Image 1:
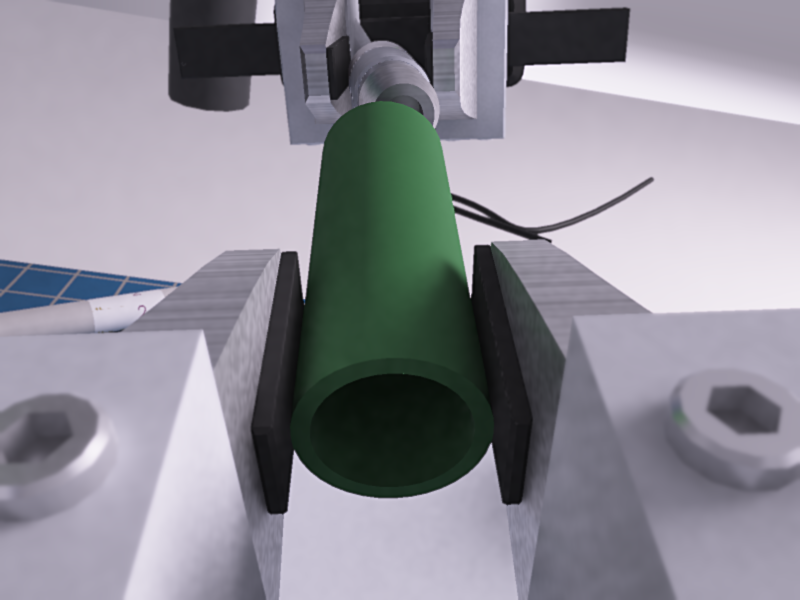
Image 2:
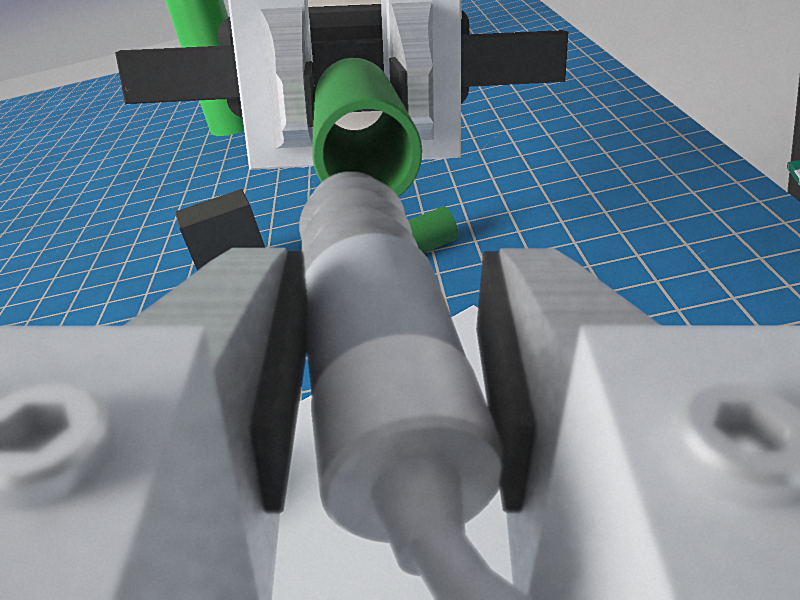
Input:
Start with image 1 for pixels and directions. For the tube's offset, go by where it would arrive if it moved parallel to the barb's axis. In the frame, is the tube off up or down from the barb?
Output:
down
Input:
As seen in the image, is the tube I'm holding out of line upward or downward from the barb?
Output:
downward
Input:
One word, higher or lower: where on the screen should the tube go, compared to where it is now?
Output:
higher
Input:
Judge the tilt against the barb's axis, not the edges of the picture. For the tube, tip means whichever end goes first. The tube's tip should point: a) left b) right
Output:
a
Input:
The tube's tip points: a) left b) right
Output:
b
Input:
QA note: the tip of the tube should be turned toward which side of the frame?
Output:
Left
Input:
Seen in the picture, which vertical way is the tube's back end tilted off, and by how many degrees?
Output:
Down, 12°
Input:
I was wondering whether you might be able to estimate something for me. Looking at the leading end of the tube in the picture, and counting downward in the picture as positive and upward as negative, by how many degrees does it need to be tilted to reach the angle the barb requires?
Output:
+12°
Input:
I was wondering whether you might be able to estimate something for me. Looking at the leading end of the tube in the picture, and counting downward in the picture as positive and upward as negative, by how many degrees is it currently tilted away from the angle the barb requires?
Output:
-12°
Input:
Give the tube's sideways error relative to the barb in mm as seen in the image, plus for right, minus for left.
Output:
-5.0 mm
